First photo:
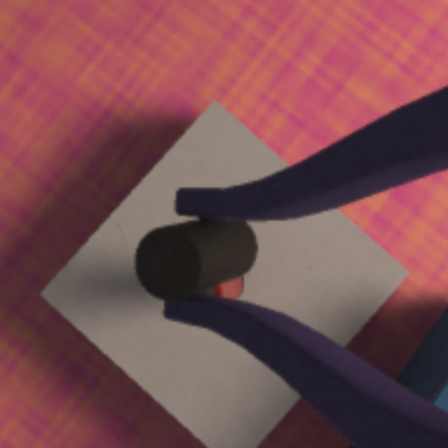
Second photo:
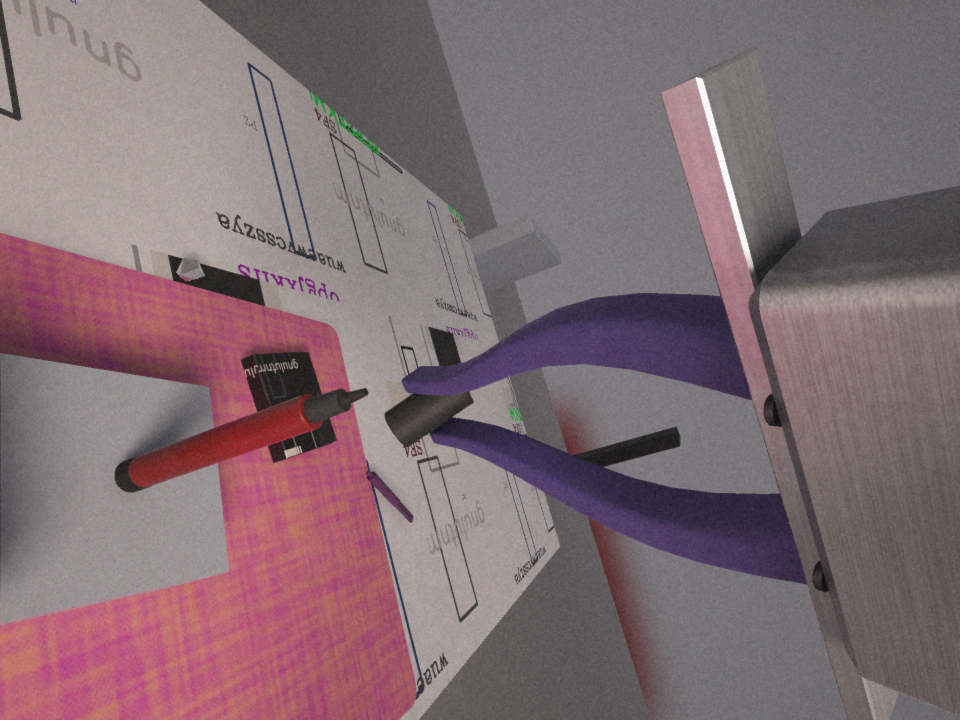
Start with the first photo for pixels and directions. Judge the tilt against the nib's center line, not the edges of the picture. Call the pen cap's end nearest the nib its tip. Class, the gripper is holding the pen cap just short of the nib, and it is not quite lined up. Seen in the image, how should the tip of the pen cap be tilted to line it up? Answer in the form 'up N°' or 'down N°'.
down 7°
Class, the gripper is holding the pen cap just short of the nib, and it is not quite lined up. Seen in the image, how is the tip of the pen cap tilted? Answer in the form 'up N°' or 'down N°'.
up 7°
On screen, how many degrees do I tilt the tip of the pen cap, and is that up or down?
7°, down
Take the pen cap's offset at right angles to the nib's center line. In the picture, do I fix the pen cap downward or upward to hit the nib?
Fix it downward in the picture.
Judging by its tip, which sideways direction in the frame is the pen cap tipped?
Right
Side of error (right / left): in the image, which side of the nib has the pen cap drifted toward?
Right
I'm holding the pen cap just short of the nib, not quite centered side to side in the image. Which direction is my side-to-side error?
Rightward.
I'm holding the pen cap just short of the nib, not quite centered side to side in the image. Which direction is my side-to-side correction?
Leftward.
